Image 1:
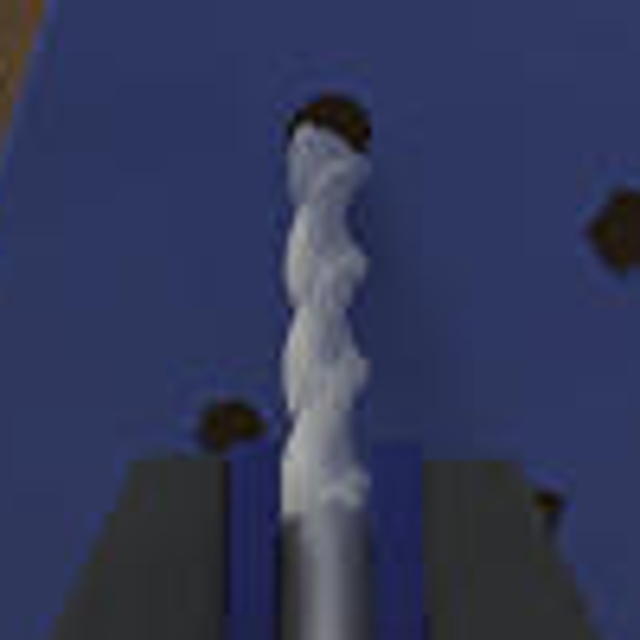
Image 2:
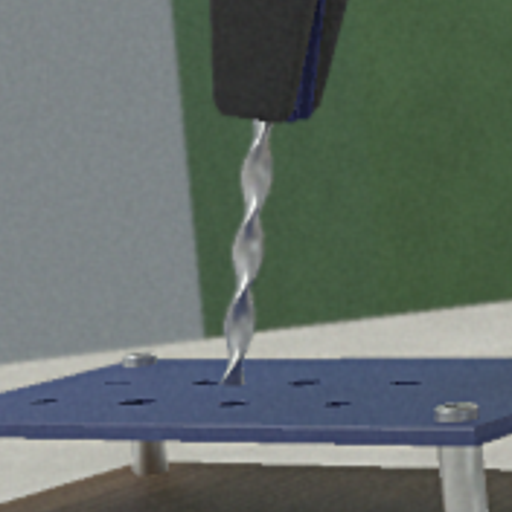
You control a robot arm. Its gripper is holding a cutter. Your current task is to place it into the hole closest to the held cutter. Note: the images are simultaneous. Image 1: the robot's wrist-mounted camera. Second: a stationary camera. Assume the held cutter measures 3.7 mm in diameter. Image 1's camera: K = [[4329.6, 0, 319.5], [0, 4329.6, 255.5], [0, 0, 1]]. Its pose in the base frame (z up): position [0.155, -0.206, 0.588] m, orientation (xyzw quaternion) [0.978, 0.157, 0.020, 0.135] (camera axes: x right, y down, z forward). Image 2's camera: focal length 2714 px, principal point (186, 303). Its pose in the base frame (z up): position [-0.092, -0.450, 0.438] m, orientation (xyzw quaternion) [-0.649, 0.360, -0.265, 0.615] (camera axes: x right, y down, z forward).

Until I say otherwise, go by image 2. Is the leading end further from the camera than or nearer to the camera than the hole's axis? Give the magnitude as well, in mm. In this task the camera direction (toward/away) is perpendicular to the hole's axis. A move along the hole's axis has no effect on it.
0.1 mm nearer
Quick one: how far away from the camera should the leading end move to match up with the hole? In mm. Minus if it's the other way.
0.1
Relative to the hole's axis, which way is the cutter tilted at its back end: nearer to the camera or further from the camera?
nearer
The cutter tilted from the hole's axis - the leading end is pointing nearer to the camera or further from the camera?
further
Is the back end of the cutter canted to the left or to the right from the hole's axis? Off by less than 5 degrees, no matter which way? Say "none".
right
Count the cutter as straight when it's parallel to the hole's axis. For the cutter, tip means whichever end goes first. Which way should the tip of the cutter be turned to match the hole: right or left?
Right
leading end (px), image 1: (328, 150)
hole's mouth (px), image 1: (330, 138)
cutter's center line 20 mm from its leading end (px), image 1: (327, 364)
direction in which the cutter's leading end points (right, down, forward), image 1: [0.00, -0.47, 0.88]
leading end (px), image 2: (232, 384)
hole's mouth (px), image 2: (234, 403)
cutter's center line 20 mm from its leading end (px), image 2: (251, 224)
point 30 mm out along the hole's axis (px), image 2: (211, 160)
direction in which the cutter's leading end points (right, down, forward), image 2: [-0.11, 0.98, 0.17]
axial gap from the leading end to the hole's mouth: 2.4 mm
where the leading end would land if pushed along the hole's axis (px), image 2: (234, 403)
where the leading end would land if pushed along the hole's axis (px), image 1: (328, 138)
